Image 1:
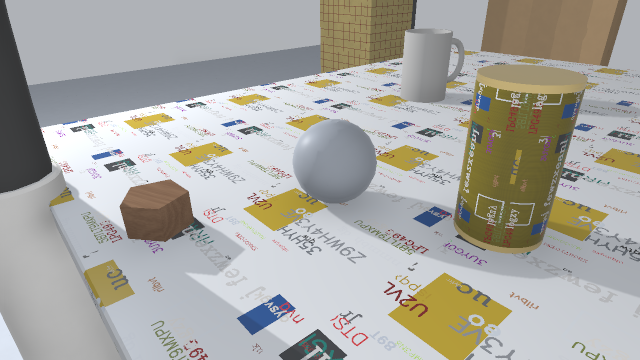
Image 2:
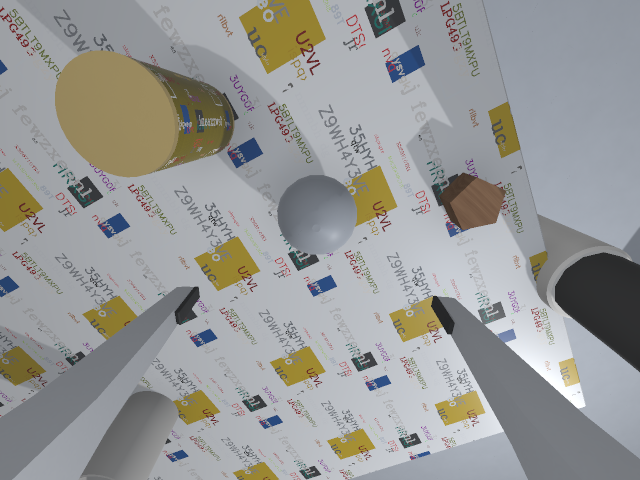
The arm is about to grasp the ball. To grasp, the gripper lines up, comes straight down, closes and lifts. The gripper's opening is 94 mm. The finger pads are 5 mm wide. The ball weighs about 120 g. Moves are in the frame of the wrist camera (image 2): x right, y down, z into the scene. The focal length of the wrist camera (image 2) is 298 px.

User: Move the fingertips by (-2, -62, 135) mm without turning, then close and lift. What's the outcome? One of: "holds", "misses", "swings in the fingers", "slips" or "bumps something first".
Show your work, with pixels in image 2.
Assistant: Open fingertips: (260, 191) and (370, 196)
Their height above the table: 50 mm
Way in: clear.
The fingers overlap it by 17 mm from their tips.
They meet a corner or a slope.
That's too steep for friction to hold.
Answer: slips

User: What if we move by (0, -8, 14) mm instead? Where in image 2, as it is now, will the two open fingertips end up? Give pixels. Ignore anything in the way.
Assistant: (212, 269) and (420, 277)

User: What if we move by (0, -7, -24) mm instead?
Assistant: (170, 282) and (459, 293)

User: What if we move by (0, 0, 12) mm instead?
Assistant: (210, 286) and (421, 295)

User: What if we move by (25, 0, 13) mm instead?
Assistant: (268, 286) and (476, 294)
